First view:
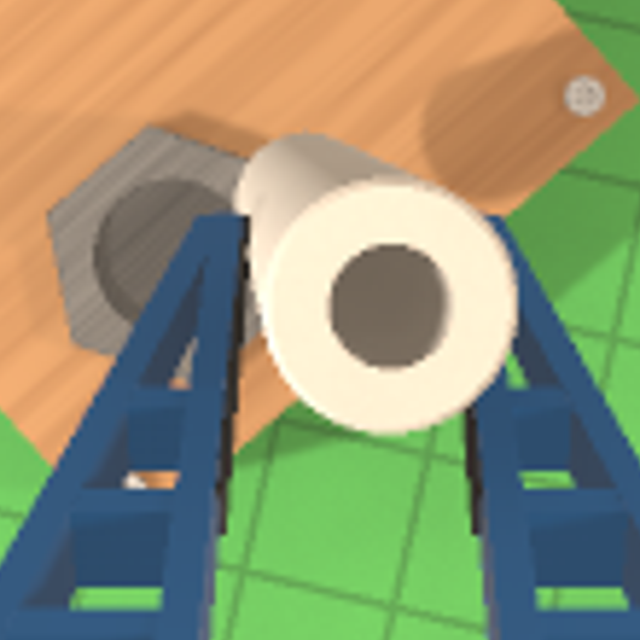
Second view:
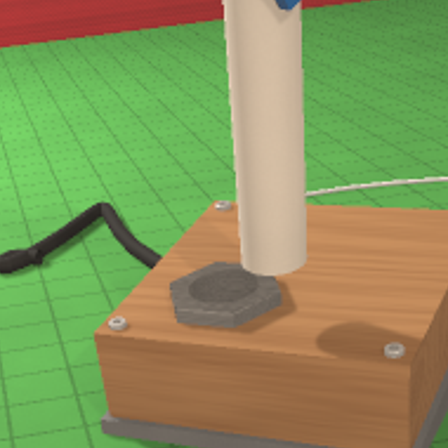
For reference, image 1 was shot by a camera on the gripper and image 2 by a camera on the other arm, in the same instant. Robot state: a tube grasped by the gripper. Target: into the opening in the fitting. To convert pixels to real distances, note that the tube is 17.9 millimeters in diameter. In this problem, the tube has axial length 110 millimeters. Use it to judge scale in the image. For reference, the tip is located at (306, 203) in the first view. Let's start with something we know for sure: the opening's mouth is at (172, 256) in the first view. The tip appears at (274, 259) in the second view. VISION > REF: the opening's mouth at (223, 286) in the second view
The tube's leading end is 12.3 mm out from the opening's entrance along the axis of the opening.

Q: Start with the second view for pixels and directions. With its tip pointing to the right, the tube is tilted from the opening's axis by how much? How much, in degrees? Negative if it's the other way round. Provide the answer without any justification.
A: -1.3
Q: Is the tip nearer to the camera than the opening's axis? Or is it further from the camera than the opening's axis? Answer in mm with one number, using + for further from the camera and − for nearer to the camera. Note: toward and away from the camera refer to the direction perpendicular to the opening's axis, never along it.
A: -12.4
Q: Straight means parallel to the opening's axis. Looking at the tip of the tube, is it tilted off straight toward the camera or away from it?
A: Away
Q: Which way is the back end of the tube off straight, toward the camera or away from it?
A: Toward the camera, by 2.2°.
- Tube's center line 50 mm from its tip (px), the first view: (333, 235)
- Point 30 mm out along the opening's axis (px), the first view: (156, 281)
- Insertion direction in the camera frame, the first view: [-0.03, -0.02, 1.00]
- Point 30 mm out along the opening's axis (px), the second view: (212, 186)
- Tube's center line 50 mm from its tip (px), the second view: (265, 71)
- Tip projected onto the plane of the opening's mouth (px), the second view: (277, 300)
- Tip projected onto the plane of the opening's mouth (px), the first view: (306, 196)
